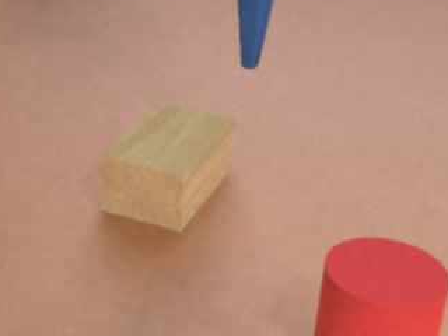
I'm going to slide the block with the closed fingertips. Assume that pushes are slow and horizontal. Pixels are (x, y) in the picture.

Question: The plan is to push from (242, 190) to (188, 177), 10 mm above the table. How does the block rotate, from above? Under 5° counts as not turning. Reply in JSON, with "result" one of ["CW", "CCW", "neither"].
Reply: {"result": "neither"}
